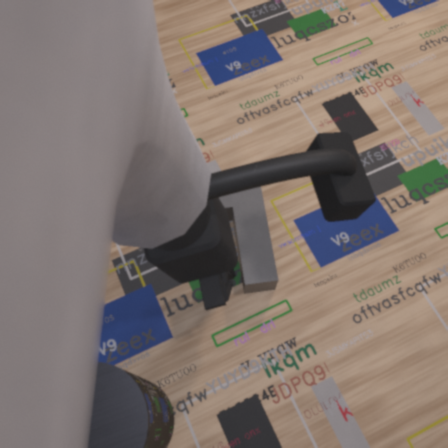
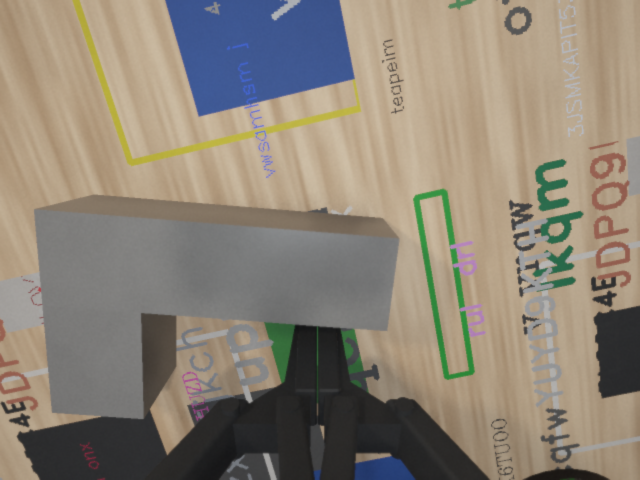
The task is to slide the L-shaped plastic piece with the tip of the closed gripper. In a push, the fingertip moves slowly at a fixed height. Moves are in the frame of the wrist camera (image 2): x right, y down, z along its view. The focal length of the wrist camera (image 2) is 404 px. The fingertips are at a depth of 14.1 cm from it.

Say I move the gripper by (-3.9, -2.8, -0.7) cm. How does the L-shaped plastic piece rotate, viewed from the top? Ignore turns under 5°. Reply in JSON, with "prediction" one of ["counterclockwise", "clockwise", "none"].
{"prediction": "counterclockwise"}
